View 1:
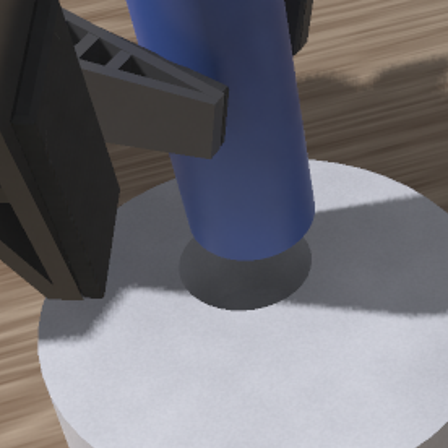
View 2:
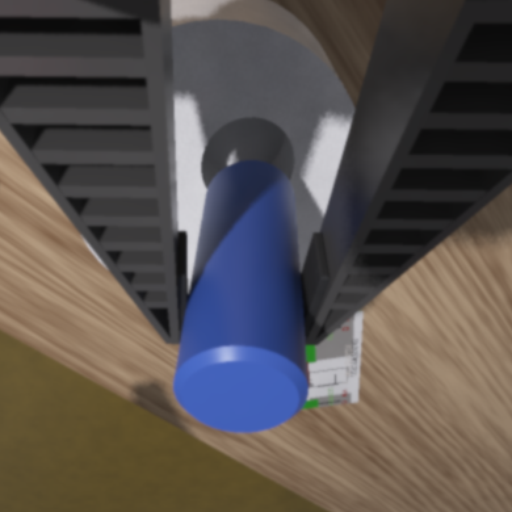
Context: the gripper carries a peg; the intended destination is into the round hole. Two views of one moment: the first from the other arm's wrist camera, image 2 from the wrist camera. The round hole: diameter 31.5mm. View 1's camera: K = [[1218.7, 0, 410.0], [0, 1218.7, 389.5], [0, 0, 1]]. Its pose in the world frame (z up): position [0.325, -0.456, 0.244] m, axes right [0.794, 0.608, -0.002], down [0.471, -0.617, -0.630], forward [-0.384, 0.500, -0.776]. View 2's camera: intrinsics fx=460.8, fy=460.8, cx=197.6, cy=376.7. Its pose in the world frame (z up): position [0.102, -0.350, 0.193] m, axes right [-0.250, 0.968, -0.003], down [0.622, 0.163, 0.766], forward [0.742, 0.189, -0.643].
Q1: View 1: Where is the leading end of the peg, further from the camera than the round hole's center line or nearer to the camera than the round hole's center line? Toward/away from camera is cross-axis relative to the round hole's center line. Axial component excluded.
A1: nearer

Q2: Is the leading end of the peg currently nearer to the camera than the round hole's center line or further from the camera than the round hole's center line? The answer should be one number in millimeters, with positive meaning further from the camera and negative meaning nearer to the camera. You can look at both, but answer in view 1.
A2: -2.1

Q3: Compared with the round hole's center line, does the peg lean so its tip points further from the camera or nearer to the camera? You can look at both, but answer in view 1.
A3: further

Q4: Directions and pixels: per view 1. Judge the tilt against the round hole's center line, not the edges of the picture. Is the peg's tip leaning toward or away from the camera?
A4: It's leaning away from the camera.

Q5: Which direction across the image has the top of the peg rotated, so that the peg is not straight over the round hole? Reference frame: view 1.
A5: Left

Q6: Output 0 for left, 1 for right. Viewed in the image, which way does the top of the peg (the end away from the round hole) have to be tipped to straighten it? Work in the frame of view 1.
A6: 1

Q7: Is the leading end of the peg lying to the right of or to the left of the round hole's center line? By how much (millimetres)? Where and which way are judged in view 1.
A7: right, 3.2 mm

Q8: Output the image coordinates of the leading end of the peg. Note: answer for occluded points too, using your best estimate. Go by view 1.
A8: [253, 217]

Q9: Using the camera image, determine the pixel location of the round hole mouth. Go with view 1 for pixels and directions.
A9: [245, 262]

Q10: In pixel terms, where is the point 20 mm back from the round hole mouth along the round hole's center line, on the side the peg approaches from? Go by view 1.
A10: [236, 198]

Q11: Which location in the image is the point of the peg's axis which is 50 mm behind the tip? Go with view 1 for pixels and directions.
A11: [215, 42]

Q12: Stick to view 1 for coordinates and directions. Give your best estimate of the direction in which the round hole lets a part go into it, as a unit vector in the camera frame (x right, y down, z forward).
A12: [0.00, 0.63, 0.78]

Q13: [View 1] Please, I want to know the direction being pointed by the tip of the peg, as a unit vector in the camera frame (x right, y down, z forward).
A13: [0.04, 0.56, 0.83]

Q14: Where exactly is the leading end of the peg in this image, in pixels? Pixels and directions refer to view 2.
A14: [249, 201]

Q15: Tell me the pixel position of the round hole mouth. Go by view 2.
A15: [247, 167]

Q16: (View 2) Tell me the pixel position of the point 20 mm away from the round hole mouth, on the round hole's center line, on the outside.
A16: [251, 197]

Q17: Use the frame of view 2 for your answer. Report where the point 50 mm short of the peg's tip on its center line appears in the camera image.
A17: [244, 304]

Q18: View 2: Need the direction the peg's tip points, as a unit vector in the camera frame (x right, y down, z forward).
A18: [0.10, -0.76, 0.64]

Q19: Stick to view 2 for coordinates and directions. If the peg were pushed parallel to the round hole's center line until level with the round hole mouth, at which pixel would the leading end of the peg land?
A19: [246, 178]

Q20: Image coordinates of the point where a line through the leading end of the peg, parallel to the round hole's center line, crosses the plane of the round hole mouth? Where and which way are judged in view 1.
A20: [259, 266]

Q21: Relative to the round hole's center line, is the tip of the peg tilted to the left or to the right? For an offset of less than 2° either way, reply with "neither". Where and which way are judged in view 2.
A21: right
